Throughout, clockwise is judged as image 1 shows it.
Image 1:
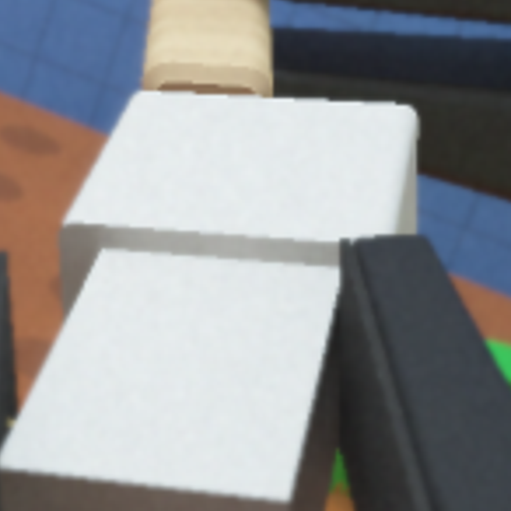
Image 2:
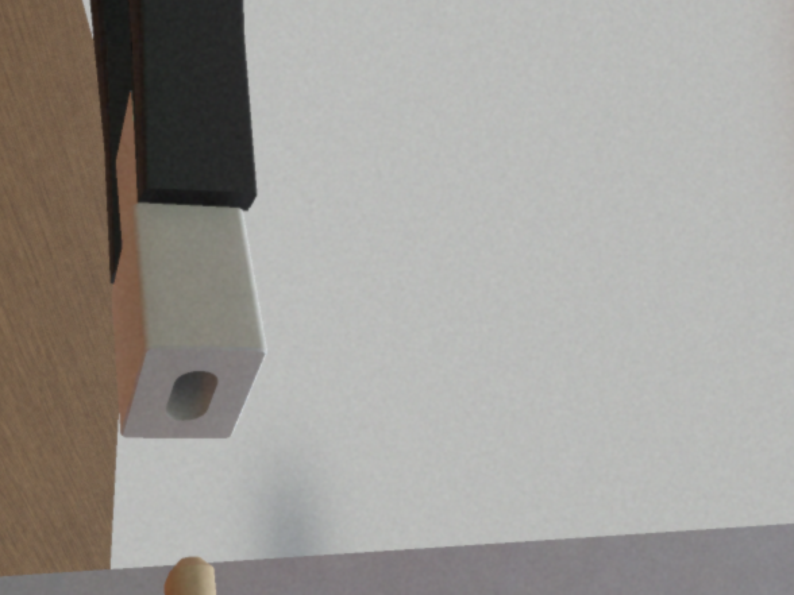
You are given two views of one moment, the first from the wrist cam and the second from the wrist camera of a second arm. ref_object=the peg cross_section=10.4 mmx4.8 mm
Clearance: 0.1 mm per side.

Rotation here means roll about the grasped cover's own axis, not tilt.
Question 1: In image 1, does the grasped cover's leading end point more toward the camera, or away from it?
Away
